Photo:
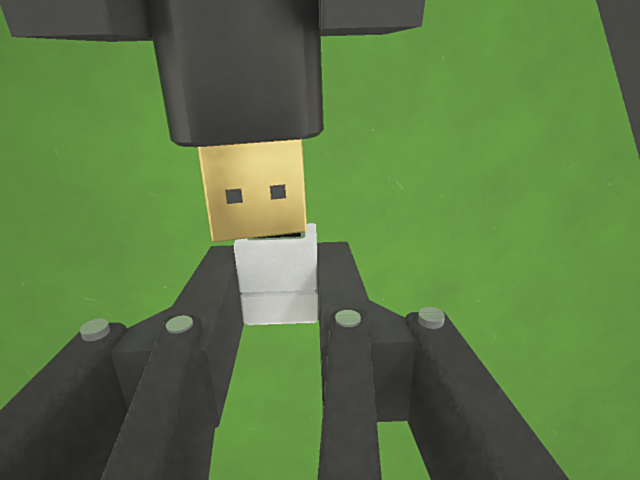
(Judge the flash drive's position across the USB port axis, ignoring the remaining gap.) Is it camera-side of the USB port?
Yes.
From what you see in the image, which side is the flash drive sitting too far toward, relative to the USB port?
The left
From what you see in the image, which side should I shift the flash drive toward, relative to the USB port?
The right
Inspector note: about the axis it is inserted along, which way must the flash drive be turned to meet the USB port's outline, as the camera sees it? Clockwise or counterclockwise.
clockwise
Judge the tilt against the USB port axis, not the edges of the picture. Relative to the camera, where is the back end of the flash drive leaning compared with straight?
Away from the camera
